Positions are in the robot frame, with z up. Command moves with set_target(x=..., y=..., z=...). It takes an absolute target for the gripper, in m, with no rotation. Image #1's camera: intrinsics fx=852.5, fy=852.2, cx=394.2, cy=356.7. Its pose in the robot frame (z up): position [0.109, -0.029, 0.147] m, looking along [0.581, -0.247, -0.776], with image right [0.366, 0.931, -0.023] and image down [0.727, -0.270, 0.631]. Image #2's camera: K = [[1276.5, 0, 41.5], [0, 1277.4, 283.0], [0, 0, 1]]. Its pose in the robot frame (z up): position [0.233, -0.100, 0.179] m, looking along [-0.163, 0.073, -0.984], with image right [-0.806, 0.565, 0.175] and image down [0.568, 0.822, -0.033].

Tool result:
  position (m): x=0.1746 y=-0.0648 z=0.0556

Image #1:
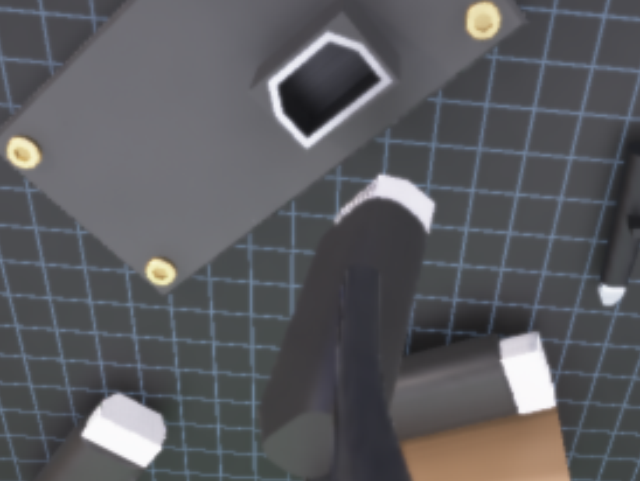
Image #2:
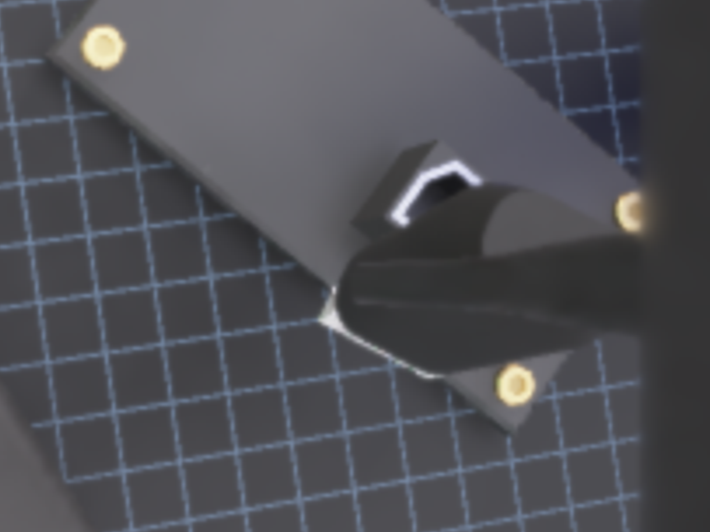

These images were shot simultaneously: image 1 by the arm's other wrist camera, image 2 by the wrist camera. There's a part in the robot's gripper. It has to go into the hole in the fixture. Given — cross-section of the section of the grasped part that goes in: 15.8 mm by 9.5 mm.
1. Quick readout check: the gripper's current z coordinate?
0.0556

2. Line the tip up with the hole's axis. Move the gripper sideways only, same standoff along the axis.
set_target(x=0.1546, y=-0.0668, z=0.0556)
